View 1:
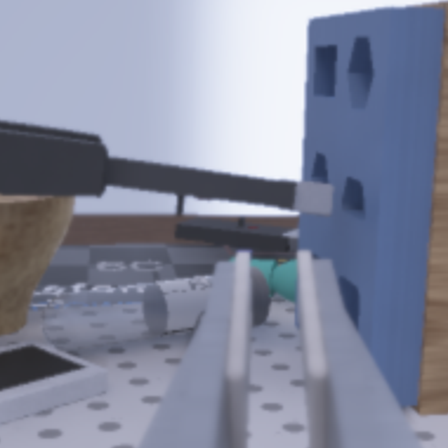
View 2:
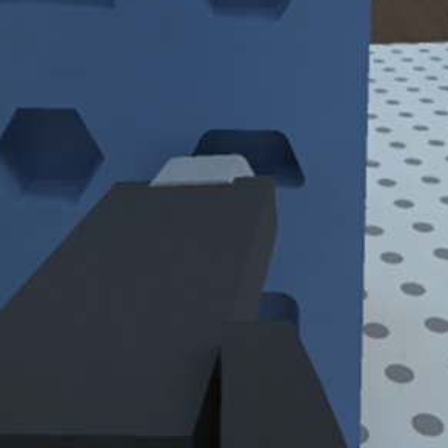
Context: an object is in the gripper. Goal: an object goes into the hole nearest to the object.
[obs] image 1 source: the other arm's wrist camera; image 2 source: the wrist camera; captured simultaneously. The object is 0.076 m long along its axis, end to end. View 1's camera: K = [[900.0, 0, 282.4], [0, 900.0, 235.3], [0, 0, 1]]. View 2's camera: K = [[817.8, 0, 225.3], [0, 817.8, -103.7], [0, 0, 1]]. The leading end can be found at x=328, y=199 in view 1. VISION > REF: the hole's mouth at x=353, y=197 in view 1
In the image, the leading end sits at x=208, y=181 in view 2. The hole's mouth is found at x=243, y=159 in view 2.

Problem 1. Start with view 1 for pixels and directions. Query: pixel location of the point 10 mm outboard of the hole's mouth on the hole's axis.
x=319, y=197
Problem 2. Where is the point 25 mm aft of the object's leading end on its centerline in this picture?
x=242, y=188
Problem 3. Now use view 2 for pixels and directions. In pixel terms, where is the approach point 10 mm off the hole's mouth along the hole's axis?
x=245, y=183
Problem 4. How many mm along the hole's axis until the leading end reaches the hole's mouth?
5.6 mm
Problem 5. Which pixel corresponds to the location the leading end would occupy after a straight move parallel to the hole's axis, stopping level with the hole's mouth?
x=209, y=168
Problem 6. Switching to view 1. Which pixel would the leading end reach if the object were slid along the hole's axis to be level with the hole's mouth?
x=346, y=200
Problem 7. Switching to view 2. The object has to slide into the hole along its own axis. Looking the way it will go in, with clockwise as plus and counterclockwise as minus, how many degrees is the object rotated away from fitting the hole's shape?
-6.0°
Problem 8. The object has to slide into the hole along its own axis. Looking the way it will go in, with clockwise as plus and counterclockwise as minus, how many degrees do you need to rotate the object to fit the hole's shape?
+6.0°
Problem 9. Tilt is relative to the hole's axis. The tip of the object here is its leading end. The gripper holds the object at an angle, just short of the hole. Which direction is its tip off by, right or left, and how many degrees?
Right, 8.8 degrees
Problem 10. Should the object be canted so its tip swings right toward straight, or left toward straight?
Left
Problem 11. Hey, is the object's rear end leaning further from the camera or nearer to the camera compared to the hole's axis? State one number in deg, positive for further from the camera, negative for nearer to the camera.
-6.4
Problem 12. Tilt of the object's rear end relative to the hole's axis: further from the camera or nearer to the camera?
Nearer
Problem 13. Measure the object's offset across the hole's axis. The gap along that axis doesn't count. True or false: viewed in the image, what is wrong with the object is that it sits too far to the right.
False
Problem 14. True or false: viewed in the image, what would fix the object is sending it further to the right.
True
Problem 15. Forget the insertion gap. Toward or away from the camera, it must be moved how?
Toward the camera
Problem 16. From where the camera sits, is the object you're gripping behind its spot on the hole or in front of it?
Behind
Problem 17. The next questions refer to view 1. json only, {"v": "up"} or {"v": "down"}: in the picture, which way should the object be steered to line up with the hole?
{"v": "up"}
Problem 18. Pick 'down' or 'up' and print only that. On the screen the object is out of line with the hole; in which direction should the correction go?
up
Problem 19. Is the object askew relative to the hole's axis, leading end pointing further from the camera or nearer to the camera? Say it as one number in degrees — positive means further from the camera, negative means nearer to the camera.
-7.9
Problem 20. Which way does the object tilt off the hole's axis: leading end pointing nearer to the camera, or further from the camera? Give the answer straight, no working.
Nearer
